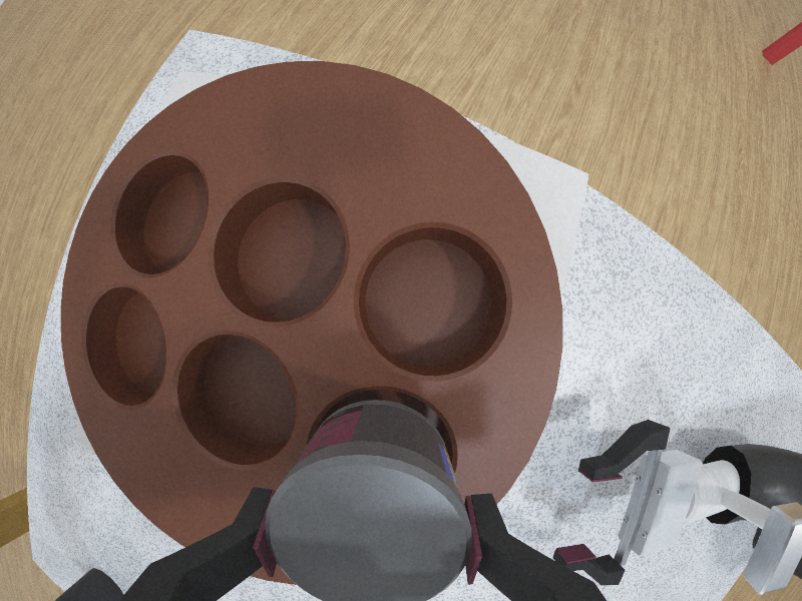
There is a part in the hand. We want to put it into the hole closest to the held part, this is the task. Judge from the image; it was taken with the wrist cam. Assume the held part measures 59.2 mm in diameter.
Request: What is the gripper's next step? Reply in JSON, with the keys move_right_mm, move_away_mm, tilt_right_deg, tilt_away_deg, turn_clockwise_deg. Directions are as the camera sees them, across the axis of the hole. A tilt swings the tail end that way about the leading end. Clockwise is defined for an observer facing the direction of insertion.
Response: {"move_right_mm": 1.0, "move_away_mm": -0.2, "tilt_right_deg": 0, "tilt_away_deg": 0, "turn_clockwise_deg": 0}
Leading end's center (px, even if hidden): [378, 464]
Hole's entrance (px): [381, 459]
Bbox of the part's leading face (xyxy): [314, 403, 442, 517]
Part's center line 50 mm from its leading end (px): [368, 530]
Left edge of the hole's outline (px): [310, 447]
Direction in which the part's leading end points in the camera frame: [0.00, 0.02, 1.00]
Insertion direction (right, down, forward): [0.00, 0.02, 1.00]
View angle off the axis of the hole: 24 deg
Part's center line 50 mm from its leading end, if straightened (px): [368, 529]
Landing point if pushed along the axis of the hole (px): [378, 459]
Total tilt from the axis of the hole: 0 deg
